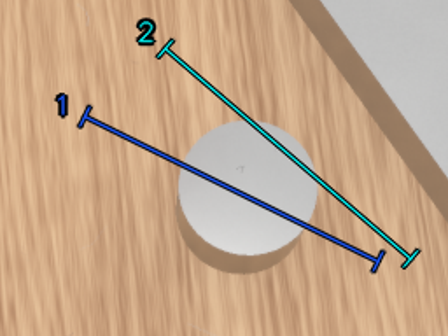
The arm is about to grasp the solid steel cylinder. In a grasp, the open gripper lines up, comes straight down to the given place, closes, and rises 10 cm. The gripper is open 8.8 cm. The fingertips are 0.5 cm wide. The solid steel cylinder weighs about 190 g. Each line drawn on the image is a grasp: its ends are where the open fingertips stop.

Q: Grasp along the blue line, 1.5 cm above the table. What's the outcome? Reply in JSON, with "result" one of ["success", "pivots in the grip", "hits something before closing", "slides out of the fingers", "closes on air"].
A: {"result": "success"}
